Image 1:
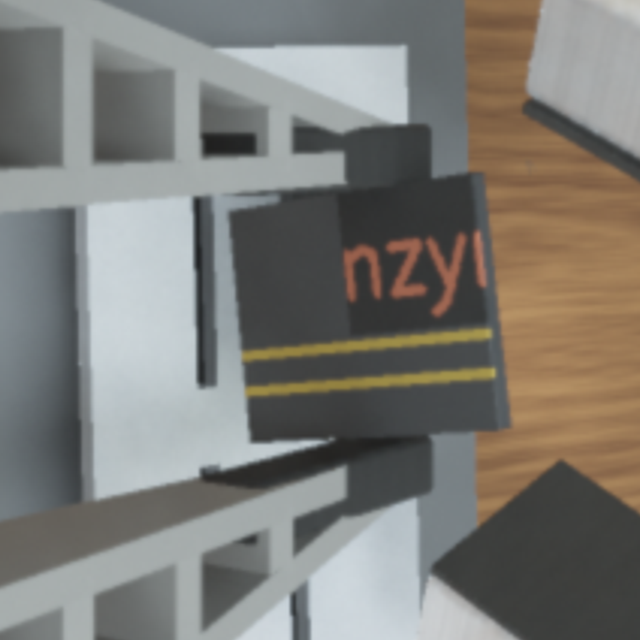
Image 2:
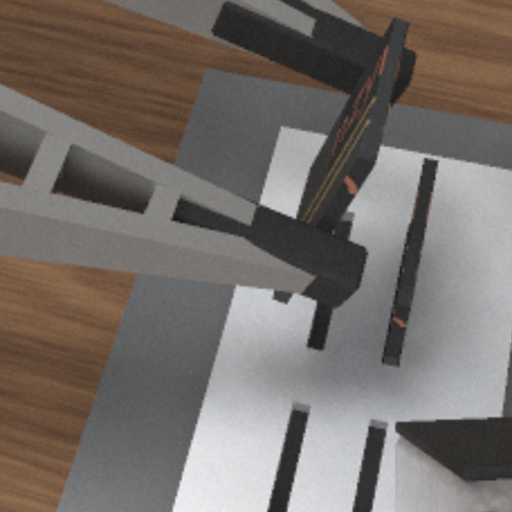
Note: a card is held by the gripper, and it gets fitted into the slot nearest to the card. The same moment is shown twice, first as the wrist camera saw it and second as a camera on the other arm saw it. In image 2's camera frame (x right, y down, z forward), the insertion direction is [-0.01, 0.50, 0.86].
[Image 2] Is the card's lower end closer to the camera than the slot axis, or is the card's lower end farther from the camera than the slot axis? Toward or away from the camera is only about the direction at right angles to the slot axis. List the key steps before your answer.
Image 2: leading end at (298, 233), slot at (331, 277)
Image 1: leading end at (244, 325), slot at (204, 279)
Let g be the gap along the axis, d the offset away from image 2's camera, and s the offset to the right in image 2
s ≈ -5.2 mm
In image 2 it looks 5.7 mm out along the axis: 0.47 g + 0.88 d + 0.03 s = 5.7
In image 1 it looks 4.8 mm out along the axis: 0.49 g - 0.33 d + 0.81 s = 4.8
Solving: g = 16.8 mm, d = -2.3 mm
=> Closer

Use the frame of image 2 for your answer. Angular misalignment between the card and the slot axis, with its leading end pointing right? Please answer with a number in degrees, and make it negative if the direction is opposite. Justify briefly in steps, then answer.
Leading end at (298, 233)
30 mm back along its center line: (379, 95)
If it were straight, that would be at (302, 102)
The difference has a component of 77.0 px right
At about 8.59 px/mm, that's 77.0 / 8.59 = 9.0 mm
Its back end leans asin(9.0 / 30) = 17° that way, so its leading end points left
=> -17

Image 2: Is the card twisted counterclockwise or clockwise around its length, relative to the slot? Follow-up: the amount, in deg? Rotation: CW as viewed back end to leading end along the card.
Clockwise, 2 degrees

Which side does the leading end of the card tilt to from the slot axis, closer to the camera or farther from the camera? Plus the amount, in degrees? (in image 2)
Closer, 6 degrees

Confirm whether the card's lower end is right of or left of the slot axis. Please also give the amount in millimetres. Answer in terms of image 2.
Left, 5.2 mm

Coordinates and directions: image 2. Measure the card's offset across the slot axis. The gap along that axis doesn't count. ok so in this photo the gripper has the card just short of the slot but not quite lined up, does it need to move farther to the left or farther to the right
farther to the right
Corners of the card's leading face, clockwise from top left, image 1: (226, 210), (240, 210), (262, 441), (248, 444)
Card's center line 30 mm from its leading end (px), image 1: (475, 301)
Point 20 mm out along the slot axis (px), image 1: (299, 294)
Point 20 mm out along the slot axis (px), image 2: (337, 210)
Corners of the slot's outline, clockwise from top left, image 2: (338, 209), (355, 212), (323, 351), (305, 347)
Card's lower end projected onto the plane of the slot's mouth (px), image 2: (296, 288)
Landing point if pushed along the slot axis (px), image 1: (167, 311)

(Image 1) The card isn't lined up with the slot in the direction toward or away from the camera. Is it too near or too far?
Too near
